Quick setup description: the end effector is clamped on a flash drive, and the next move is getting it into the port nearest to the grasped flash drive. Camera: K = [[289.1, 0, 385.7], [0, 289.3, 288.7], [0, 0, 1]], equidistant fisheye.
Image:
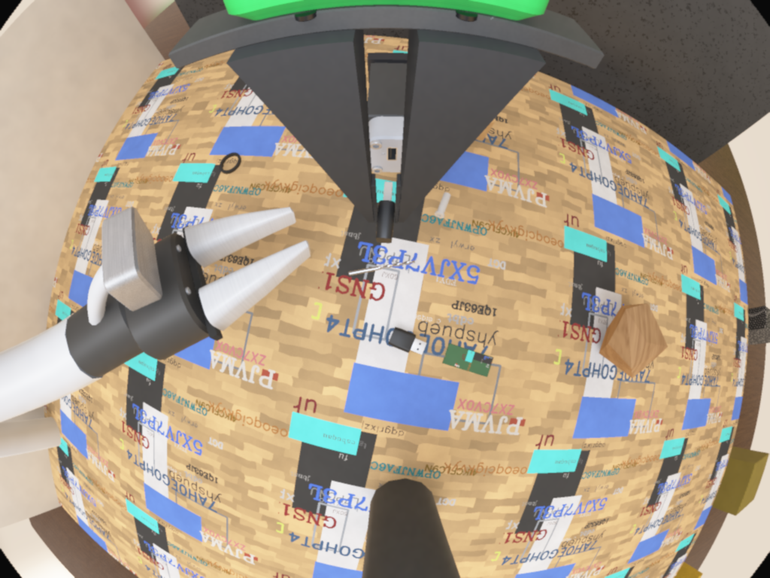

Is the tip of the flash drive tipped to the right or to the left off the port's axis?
Right

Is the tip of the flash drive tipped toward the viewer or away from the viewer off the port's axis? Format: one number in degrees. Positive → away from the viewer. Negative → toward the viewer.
-10

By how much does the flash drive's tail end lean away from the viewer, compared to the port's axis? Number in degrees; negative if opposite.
10

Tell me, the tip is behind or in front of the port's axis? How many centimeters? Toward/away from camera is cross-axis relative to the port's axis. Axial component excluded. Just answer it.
Behind, 0.34 cm

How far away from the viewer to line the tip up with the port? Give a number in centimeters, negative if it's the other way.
-0.34
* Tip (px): (388, 185)
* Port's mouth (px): (392, 154)
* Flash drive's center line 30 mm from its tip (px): (384, 235)
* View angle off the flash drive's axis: 69°
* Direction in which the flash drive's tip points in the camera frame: [0.08, -1.00, 0.00]
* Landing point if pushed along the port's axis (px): (389, 157)
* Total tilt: 11°
